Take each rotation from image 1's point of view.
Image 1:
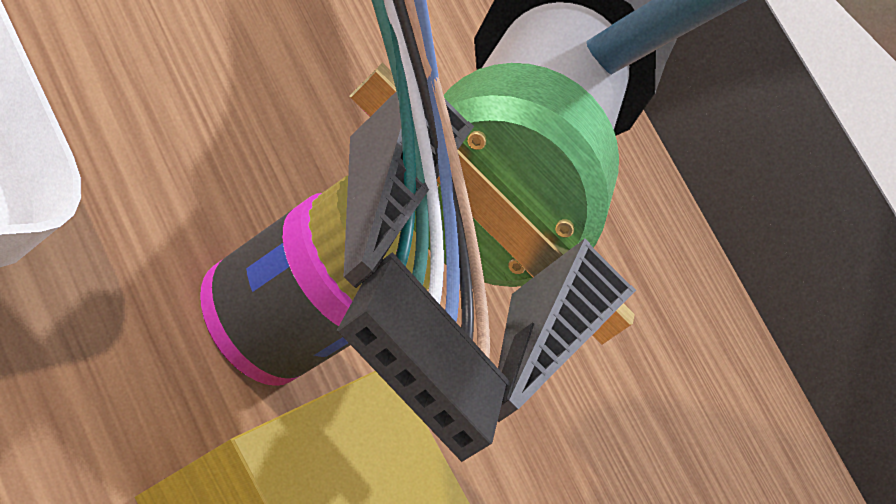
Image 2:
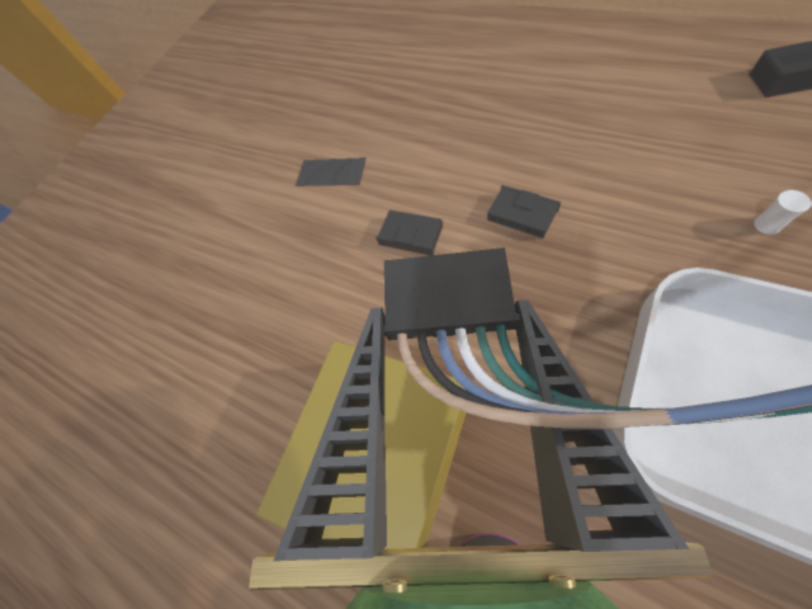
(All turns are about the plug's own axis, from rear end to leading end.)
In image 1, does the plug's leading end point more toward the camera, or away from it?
Toward
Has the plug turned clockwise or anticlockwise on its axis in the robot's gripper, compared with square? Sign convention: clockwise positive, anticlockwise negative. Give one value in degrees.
5
